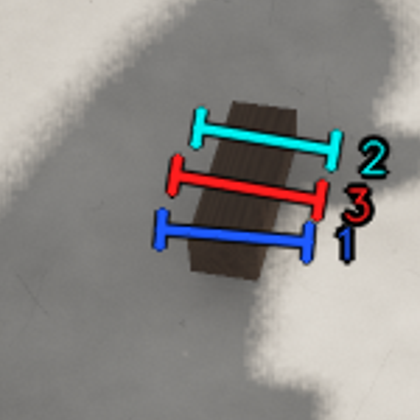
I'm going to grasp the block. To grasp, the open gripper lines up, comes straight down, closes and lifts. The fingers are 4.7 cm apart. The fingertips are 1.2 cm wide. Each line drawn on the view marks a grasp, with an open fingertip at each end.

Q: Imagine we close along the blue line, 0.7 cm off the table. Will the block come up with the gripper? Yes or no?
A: Yes
